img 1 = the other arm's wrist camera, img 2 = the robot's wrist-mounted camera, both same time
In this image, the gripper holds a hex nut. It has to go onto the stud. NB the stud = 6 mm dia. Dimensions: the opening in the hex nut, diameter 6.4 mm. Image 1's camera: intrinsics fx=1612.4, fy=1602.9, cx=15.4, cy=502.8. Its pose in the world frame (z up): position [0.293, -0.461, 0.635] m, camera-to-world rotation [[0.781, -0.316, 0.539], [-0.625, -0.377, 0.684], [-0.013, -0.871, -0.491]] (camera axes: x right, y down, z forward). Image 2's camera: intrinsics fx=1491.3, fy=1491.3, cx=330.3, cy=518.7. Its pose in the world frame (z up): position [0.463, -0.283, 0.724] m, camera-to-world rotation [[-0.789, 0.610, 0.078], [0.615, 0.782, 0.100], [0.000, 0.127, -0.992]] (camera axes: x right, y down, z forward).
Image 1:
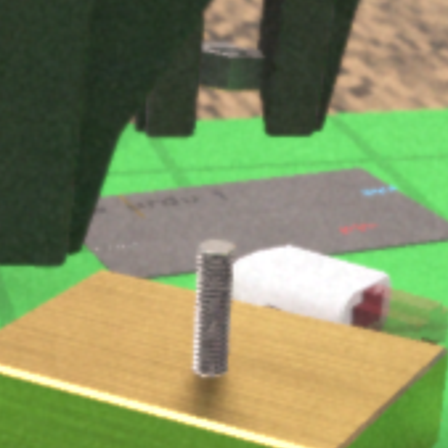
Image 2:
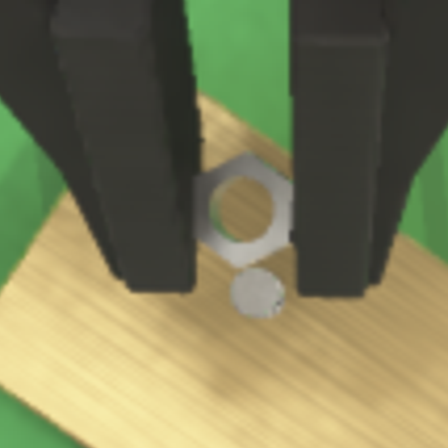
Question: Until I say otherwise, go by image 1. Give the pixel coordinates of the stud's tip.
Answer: [216, 246]

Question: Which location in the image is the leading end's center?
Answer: [224, 85]

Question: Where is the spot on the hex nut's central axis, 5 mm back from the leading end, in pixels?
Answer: [230, 51]

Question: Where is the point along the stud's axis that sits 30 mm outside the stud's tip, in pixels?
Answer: [226, 55]

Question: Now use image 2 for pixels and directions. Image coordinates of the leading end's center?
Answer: [251, 210]

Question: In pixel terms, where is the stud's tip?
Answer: [254, 292]

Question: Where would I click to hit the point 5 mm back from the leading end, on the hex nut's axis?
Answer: [242, 210]

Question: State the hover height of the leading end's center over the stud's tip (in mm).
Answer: 27.5 mm

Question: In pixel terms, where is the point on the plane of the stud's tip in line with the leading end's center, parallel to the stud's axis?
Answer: [263, 228]

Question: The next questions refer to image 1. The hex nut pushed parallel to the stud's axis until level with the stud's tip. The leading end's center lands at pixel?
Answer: [215, 263]

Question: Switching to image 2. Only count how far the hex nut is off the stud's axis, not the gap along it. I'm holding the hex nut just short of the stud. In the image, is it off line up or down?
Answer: up

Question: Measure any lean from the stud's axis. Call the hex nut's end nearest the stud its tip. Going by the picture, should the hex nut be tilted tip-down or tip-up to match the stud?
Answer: tip-down

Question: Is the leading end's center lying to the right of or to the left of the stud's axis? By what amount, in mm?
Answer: Right, 1.0 mm

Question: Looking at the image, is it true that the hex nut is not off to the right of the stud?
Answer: No

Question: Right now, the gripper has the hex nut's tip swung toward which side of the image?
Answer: Right

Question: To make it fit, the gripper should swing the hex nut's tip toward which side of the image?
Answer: Left

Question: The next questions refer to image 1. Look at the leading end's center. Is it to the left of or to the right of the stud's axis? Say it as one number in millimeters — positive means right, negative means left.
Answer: 0.0
